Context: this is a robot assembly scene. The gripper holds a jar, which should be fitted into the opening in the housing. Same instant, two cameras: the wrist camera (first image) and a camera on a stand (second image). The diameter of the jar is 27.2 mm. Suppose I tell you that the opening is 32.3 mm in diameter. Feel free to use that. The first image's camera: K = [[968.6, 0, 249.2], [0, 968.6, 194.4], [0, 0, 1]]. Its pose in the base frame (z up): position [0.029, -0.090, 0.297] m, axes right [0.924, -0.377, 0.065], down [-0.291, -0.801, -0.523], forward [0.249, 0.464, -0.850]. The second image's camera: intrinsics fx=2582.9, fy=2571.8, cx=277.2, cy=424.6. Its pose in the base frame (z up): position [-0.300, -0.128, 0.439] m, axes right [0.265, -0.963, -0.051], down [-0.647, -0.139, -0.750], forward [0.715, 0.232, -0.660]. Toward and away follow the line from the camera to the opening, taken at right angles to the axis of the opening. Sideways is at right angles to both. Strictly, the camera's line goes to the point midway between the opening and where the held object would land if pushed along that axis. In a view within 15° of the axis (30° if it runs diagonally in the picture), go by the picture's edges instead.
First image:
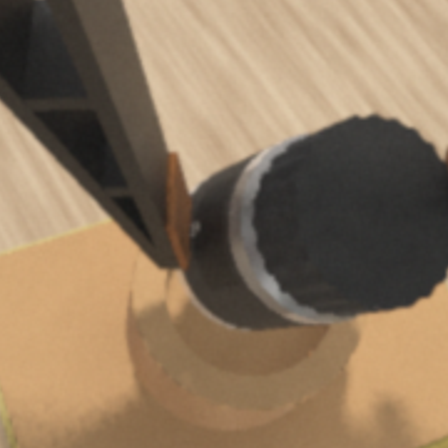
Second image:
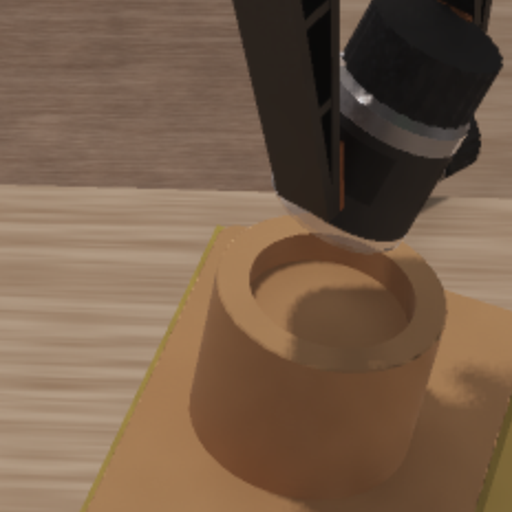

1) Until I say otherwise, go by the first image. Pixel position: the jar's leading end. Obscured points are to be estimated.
(243, 249)
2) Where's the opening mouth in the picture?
(252, 289)
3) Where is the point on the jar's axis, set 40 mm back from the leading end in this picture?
(377, 212)
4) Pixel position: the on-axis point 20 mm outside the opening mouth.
(270, 261)
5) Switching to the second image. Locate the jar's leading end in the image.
(332, 213)
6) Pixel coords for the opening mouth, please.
(332, 289)
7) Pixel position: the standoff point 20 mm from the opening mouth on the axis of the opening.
(353, 210)
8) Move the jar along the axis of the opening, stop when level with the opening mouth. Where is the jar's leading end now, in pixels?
(311, 296)
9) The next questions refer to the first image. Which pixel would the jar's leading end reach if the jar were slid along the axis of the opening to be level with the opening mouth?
(227, 279)
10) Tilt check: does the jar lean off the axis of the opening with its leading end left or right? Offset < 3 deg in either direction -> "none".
left
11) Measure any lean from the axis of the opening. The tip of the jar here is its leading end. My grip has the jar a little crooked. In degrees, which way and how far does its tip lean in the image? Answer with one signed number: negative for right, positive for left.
19°
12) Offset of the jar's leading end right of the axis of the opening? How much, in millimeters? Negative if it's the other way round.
-4.8
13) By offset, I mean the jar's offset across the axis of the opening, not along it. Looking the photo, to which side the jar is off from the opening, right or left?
Left
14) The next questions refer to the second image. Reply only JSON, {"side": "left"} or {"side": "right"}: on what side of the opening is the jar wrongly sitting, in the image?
{"side": "left"}
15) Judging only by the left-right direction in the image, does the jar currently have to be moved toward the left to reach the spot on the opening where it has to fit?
No
